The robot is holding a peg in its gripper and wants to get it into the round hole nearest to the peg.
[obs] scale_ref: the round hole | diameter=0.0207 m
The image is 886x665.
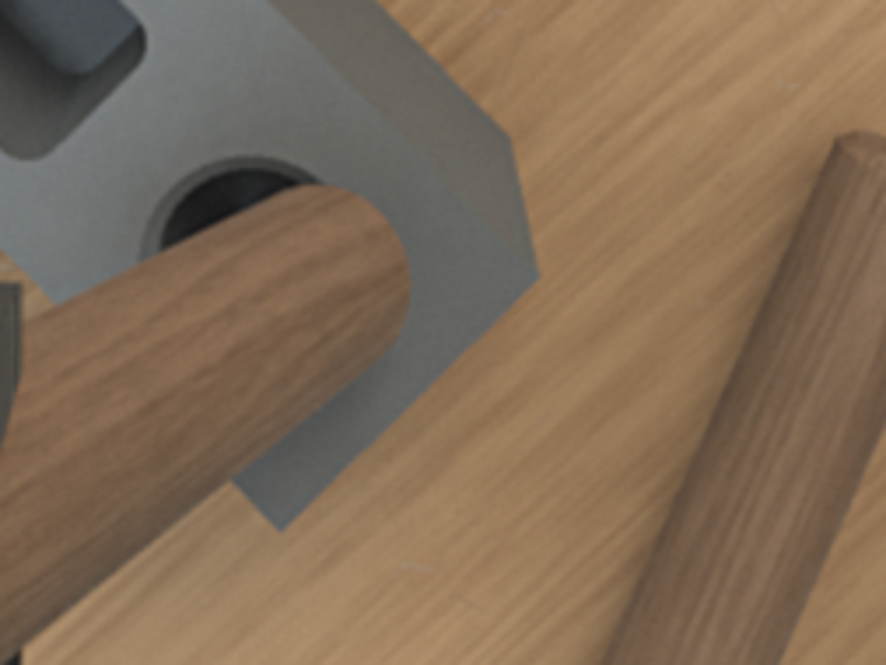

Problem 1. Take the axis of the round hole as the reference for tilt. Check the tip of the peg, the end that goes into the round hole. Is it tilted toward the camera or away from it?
Away from it
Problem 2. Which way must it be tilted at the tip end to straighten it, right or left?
left
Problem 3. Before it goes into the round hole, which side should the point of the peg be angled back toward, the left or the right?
It should be angled back toward the left.
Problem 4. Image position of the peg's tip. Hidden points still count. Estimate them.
(327, 277)
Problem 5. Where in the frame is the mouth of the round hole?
(249, 267)
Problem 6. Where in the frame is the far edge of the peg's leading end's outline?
(316, 352)
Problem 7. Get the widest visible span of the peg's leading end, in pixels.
155 px
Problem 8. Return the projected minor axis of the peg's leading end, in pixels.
138 px
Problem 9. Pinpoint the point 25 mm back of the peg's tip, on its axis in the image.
(243, 330)
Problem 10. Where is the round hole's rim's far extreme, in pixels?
(238, 361)
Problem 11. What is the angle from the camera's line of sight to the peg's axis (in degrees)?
22°
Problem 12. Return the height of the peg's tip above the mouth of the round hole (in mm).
2.7 mm
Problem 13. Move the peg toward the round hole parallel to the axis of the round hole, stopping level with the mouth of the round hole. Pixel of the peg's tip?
(327, 268)
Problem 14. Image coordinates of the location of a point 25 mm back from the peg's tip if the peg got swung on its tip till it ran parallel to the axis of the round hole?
(321, 367)
